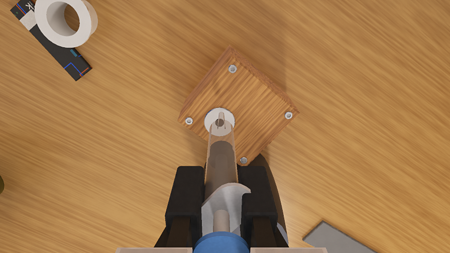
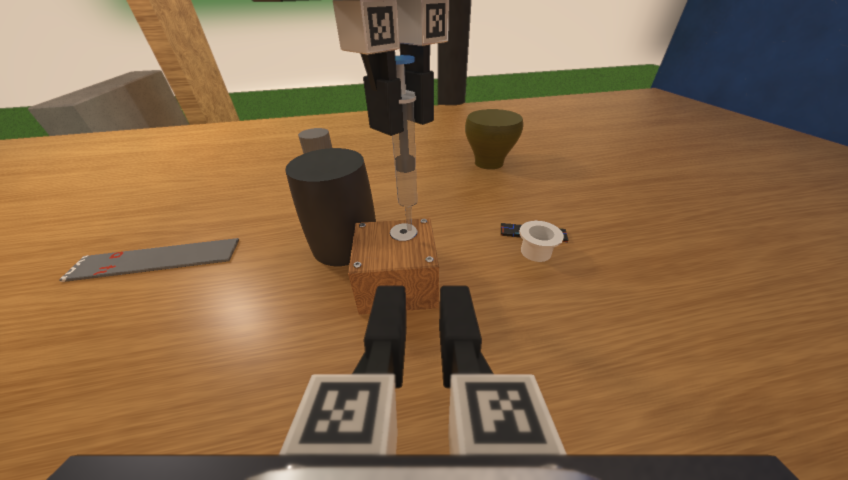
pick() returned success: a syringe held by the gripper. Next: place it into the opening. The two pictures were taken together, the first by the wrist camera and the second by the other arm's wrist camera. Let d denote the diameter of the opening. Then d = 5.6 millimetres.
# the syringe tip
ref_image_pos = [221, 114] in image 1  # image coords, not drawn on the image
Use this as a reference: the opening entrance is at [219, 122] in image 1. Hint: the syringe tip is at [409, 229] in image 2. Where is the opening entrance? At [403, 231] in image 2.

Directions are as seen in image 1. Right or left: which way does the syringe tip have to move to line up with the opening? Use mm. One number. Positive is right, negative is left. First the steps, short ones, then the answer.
Tip at [221, 114], opening at [219, 122]
Gap along the axis ≈ 6.5 mm
Pushed straight in, it lands at [221, 110]
Its miss has a component of 1.7 px right
Scale that way ≈ 1.63 px/mm
Offset = 1.7 / 1.63 = 1.0 mm
Answer: -1.0
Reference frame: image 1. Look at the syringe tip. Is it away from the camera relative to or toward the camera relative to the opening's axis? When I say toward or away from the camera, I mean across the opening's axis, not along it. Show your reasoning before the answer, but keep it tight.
Image 1: tip at [221, 114], opening at [219, 122]
Image 2: tip at [409, 229], opening at [403, 231]
Let g be the gap along the axis, d the offset away from image 1's camera, and s the offset to the right in image 1
s ≈ 1.1 mm
In image 1 it looks -4.9 mm out along the axis: 0.4 g + 0.92 d - 0.01 s = -4.9
In image 2 it looks 0.9 mm out along the axis: 0.8 g + 0.48 d - 0.37 s = 0.9
Solving: g = 6.5 mm, d = -8.2 mm
Answer: toward
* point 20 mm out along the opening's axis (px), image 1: [219, 137]
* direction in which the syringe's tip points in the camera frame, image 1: [0.00, -0.42, 0.91]
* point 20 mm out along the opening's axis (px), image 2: [401, 207]
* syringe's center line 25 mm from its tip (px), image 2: [407, 197]
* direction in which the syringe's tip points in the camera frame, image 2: [0.02, 0.77, 0.64]
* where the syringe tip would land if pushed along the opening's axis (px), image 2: [410, 237]
